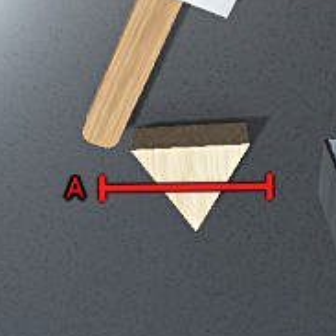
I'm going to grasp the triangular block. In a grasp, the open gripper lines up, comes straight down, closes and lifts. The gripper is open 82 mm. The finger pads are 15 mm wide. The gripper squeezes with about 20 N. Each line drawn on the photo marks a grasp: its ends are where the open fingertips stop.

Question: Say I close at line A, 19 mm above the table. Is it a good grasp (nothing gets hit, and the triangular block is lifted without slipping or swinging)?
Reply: No.
